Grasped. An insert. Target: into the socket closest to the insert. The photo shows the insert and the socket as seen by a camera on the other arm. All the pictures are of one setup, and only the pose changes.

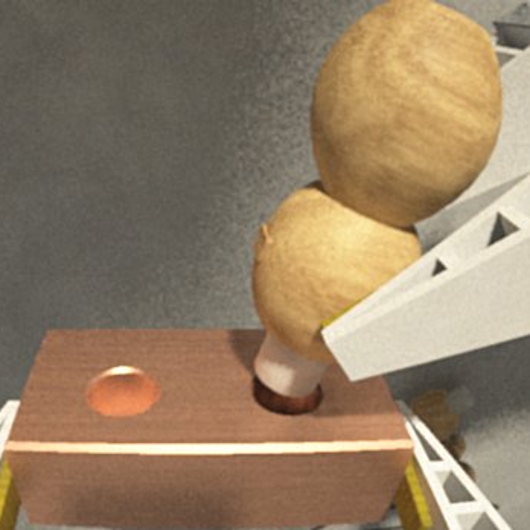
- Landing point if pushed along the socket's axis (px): (283, 383)
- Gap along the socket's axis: 2 mm

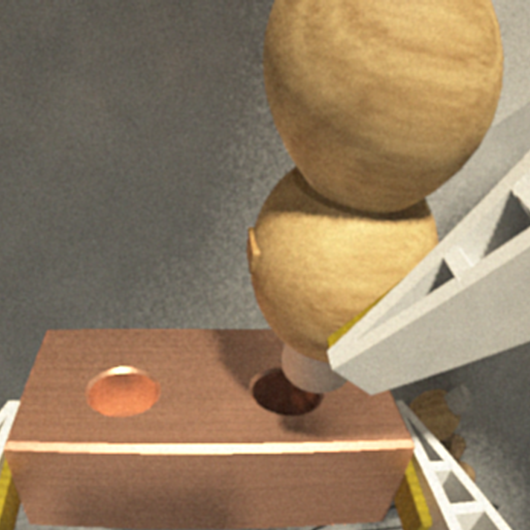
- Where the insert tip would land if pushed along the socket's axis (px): (309, 399)
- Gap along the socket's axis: 8 mm

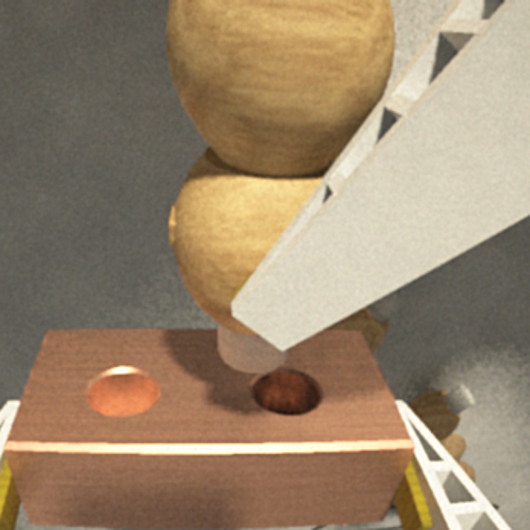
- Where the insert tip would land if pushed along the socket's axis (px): (249, 388)
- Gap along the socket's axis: 9 mm

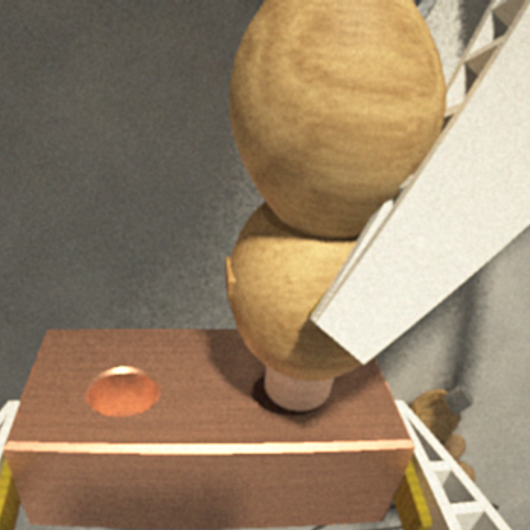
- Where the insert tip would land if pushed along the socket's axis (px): (296, 390)
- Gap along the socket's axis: 1 mm
